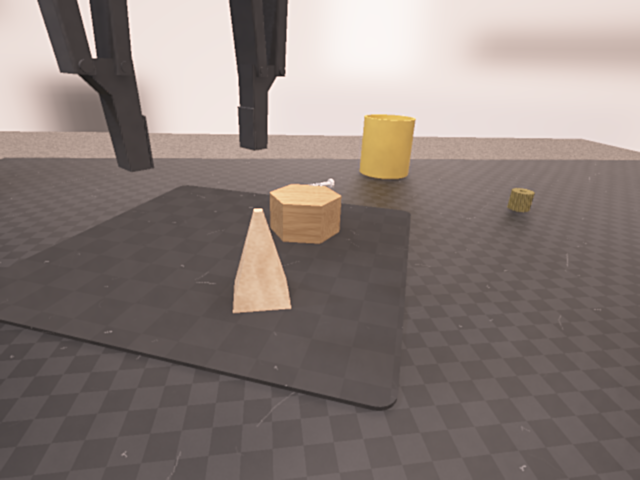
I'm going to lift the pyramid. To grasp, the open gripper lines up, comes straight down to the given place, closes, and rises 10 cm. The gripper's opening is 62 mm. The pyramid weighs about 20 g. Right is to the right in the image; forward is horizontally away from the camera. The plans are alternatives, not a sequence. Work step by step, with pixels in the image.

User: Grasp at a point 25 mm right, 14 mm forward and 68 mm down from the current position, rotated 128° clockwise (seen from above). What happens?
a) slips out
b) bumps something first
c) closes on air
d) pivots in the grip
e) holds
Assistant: Open fingertips: (255, 235) and (260, 279)
Their height above the table: 30 mm
Way in: clear.
The fingers overlap it by 33 mm from their tips.
Width at the pads: 21 mm
Once gripped, the pads press on it about 15° from head-on.
Weight: about 20 g
Center of mass: (260, 272), 2 mm horizontally from the middle of where it's gripped
The pads can hold that.
Answer: e

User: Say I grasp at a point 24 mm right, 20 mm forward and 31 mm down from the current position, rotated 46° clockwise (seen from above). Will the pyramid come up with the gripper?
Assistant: Open fingertips: (205, 198) and (303, 199)
Their height above the table: 67 mm
Way in: clear.
Between the pads: nothing. They close 4 mm short of it.
Answer: No

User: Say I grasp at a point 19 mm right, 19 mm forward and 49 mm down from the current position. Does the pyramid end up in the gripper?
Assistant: Open fingertips: (206, 240) and (281, 213)
Their height above the table: 49 mm
Way in: clear.
The fingers overlap it by 11 mm from their tips.
They meet a corner or a slope.
That's too steep for friction to hold.
Answer: No

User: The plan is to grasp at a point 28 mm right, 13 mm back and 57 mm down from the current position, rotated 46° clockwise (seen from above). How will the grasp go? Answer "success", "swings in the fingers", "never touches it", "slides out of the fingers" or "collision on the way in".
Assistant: Open fingertips: (199, 260) and (306, 259)
Their height above the table: 41 mm
Way in: clear.
Between the pads: nothing. They close 9 mm to the side of it.
Answer: never touches it

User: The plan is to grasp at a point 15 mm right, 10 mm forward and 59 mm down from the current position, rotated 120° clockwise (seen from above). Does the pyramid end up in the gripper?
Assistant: Open fingertips: (234, 226) and (249, 267)
Their height above the table: 39 mm
Way in: clear.
The fingers overlap it by 17 mm from their tips.
Width at the pads: 17 mm
Once gripped, the pads press on it about 15° from head-on.
Weight: about 20 g
Center of mass: (260, 272), 7 mm horizontally from the middle of where it's gripped
The pads can hold that.
Answer: Yes

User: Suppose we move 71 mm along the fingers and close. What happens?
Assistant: Open fingertips: (168, 287) and (252, 252)
Their height above the table: 27 mm
Way in: a finger hits the pyramid at (258, 235).
Answer: A finger hits the pyramid on the way in.
